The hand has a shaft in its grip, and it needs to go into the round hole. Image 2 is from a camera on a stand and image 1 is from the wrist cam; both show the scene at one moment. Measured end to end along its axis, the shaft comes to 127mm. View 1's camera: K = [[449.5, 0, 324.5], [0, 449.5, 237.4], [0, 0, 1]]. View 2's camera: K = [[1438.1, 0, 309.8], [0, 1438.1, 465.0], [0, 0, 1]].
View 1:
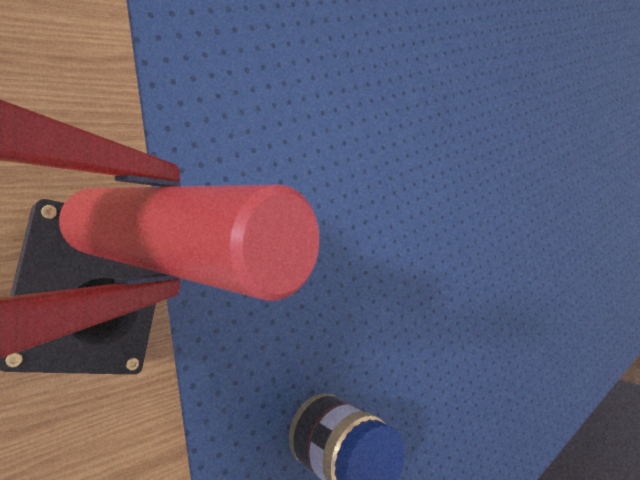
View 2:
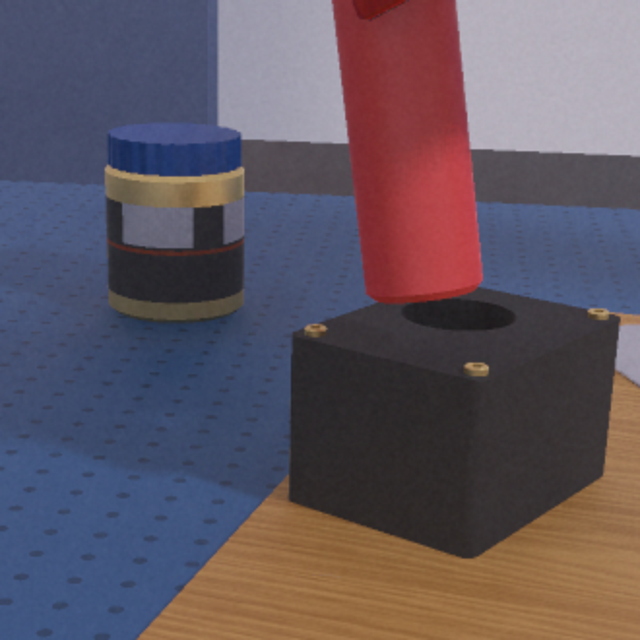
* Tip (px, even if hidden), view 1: (94, 220)
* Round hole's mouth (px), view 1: (102, 311)
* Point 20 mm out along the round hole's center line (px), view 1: (110, 318)
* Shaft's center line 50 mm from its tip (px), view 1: (145, 227)
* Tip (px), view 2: (425, 294)
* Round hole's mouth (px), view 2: (458, 314)
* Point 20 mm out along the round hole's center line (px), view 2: (463, 244)
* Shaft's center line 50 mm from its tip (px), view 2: (403, 89)
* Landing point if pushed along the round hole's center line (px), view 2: (421, 358)
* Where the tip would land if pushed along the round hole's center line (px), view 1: (88, 221)
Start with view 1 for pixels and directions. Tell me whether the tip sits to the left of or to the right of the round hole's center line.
Left
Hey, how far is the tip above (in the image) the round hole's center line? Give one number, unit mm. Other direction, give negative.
43.5
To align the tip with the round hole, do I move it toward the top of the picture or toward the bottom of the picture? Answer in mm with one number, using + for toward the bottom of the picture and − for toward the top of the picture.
43.5
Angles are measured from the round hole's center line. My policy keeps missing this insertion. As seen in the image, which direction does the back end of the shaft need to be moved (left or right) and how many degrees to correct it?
Left, 11 degrees
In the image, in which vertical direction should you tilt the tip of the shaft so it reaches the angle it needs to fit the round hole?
Down
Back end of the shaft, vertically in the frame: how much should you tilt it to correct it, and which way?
3°, up
